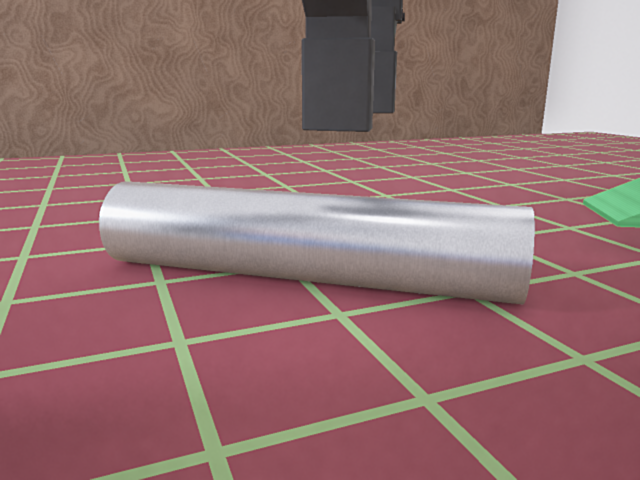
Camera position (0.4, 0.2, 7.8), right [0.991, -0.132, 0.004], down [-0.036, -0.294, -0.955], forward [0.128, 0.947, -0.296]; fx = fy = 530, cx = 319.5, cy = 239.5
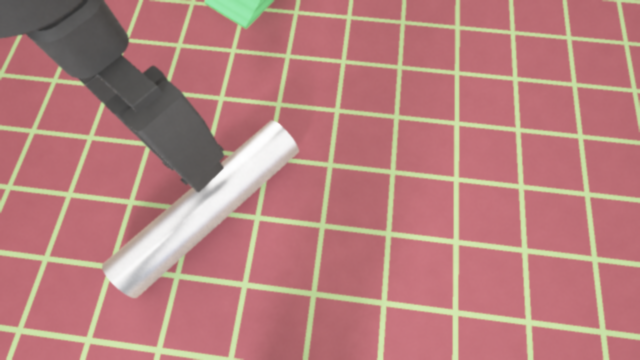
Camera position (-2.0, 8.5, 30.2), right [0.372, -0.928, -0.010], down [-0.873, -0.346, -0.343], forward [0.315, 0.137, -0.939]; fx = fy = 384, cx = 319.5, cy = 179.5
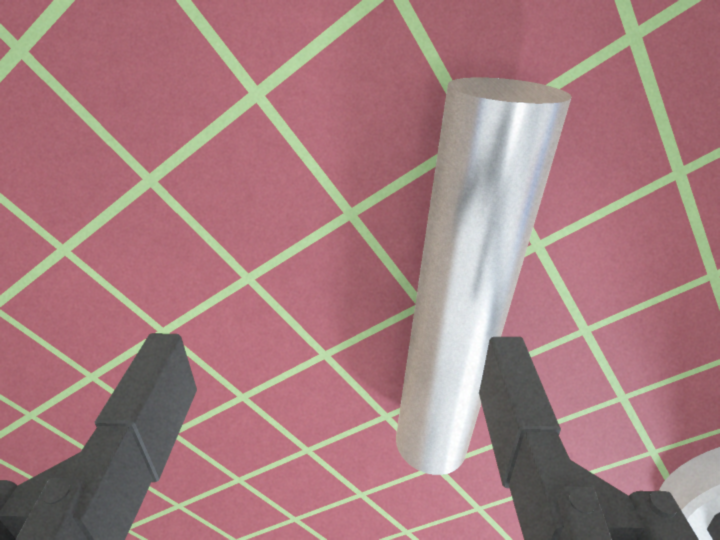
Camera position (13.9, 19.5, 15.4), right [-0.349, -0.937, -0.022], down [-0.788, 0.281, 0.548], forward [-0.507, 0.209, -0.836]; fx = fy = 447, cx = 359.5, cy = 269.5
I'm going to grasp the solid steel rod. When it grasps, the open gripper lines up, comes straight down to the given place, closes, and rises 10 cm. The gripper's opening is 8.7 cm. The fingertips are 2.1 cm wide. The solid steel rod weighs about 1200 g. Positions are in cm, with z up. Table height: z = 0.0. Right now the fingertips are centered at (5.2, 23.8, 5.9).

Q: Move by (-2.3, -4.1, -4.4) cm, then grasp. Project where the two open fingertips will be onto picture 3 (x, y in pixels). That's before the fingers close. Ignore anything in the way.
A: (350, 296) and (576, 298)

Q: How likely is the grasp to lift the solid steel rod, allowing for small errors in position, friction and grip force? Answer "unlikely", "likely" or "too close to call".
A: too close to call
